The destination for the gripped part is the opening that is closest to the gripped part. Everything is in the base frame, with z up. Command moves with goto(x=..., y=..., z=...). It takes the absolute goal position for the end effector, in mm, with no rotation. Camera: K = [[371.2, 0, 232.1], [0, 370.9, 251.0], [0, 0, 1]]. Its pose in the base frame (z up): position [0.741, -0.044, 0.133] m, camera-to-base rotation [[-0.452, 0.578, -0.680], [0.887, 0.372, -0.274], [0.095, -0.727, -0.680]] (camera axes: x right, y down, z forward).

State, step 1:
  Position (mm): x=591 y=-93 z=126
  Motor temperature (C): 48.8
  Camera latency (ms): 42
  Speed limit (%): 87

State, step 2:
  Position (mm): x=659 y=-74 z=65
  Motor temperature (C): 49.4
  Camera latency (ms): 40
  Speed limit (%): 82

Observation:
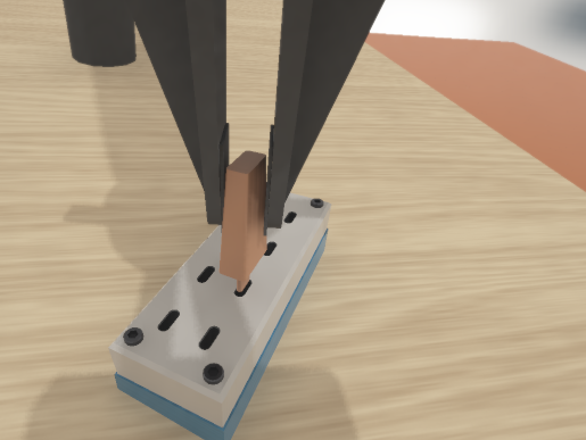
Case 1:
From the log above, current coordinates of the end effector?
x=659 y=-74 z=65

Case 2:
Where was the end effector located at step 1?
x=591 y=-93 z=126

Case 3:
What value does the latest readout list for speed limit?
82%
